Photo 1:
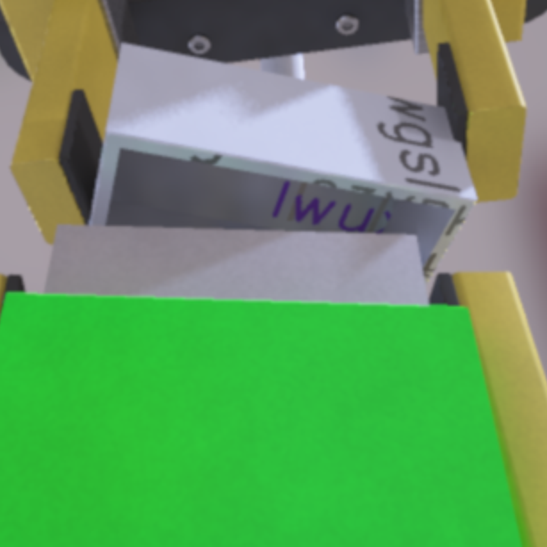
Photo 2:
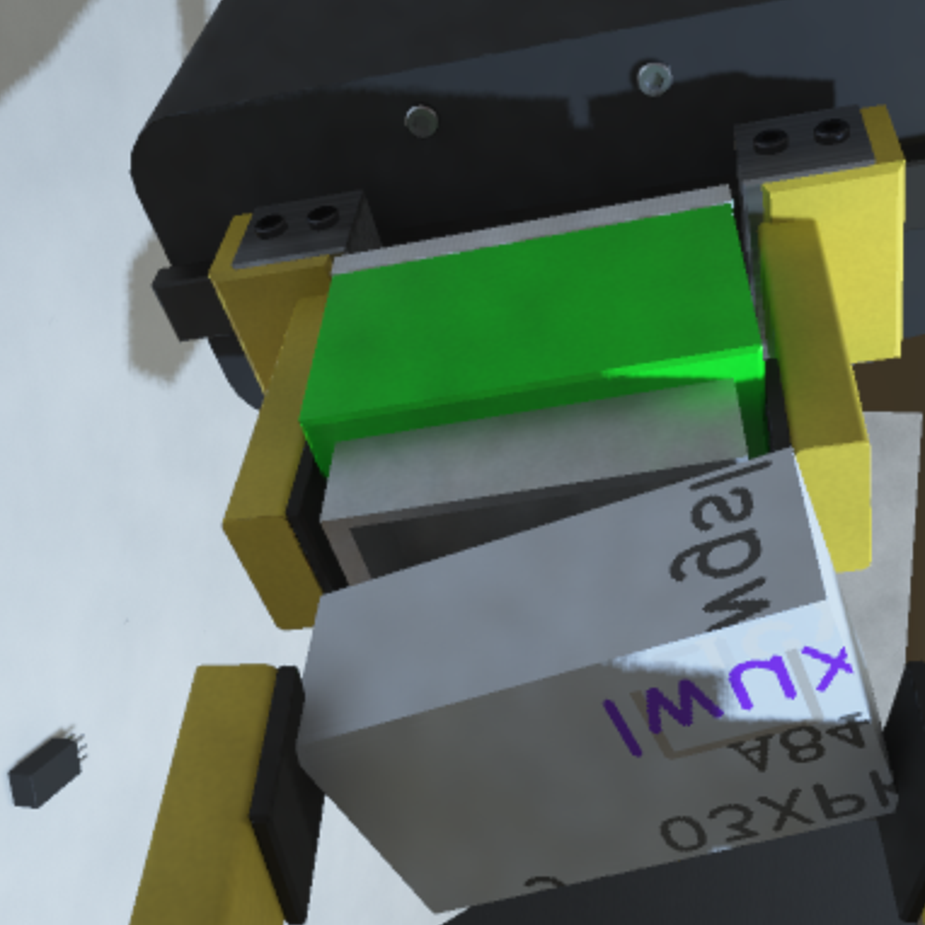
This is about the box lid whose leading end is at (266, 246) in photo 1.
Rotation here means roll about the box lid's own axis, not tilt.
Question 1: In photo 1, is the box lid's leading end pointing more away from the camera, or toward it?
toward
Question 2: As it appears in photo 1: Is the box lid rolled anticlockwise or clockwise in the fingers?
clockwise
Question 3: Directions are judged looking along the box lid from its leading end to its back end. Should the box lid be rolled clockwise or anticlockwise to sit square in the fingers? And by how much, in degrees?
22.6° anticlockwise
